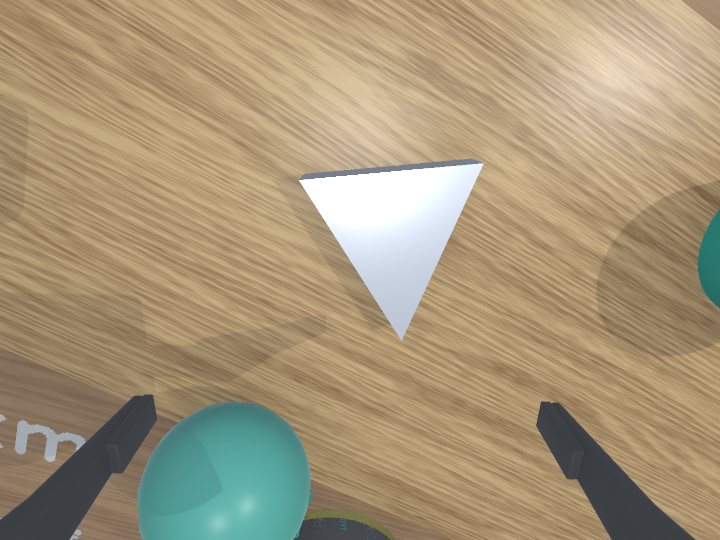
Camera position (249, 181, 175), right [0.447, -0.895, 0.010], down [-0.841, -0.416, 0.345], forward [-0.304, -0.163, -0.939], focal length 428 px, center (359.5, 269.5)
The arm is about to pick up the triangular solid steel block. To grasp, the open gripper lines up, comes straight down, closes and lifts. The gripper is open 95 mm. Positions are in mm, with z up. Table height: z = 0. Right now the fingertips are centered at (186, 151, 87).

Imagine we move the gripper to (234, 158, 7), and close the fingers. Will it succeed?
Yes

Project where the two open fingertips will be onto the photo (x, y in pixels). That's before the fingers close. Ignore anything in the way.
(268, 173) and (513, 180)
